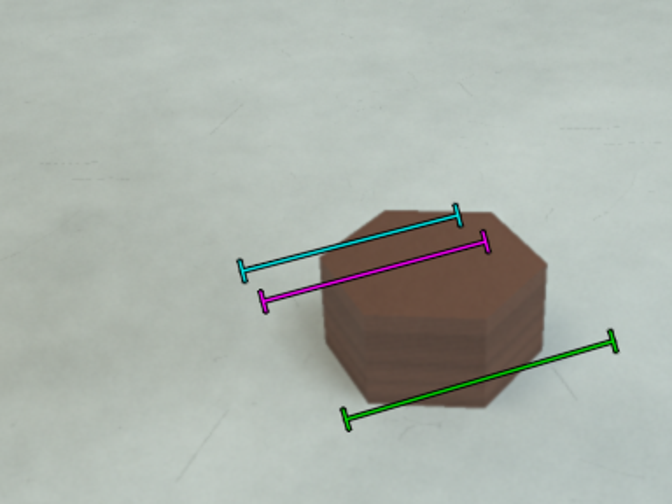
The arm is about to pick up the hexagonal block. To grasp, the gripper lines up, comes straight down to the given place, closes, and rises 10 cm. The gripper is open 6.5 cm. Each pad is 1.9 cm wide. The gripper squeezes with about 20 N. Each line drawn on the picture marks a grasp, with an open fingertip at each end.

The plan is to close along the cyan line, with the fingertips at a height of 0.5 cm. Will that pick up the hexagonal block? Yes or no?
No
